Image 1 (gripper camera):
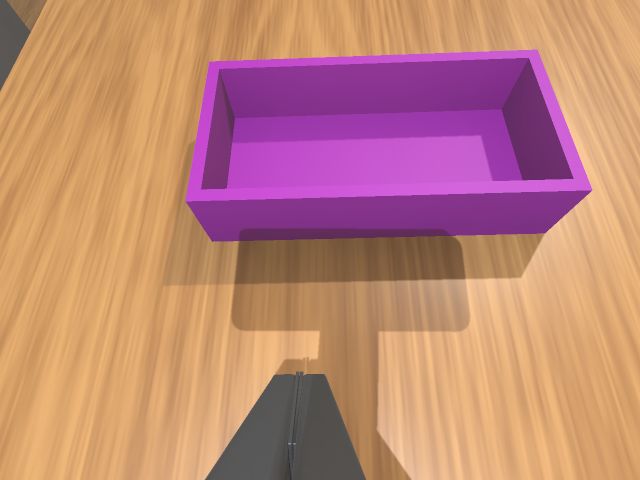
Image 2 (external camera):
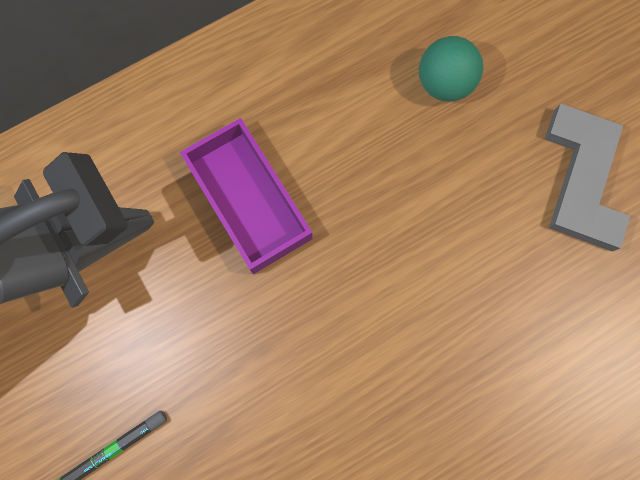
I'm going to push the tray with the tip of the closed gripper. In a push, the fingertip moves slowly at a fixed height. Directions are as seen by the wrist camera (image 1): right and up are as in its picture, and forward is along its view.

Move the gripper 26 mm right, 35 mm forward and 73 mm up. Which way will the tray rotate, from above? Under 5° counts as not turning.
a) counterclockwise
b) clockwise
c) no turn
c

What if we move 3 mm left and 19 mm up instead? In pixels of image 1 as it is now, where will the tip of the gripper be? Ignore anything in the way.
(288, 317)
